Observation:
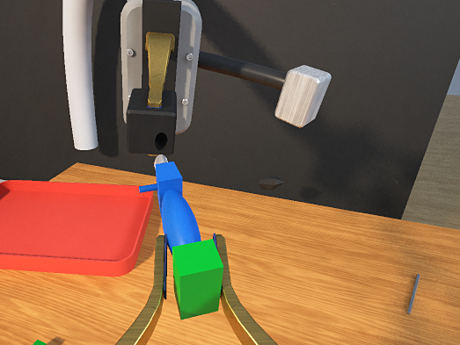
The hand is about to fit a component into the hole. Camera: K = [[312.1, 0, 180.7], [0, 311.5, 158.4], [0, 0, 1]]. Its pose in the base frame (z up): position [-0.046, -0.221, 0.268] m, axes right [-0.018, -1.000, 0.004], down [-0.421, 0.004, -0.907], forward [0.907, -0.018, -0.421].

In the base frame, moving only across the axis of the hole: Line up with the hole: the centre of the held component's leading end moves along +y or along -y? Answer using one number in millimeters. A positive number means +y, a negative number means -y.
+0.9
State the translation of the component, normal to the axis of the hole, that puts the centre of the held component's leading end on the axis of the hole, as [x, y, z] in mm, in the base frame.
[1.0, 0.9, -4.9]
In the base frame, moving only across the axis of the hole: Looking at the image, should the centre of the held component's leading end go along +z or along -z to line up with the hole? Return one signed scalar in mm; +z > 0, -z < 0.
-4.9
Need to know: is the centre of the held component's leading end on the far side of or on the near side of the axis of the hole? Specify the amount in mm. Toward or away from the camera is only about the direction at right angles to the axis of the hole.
5.1 mm to the near side
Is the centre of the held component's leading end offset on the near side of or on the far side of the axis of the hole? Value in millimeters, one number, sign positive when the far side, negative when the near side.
-5.1
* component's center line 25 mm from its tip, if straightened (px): (158, 203)
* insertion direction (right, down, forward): [-0.02, -0.60, 0.80]
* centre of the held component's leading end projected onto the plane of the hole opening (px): (162, 133)
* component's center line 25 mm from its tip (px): (172, 202)
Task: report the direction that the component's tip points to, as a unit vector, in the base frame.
[0.96, 0.21, 0.20]
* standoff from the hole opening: 25.4 mm
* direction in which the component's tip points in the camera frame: [-0.23, -0.58, 0.78]
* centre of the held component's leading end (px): (160, 163)
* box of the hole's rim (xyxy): [154, 132, 167, 151]
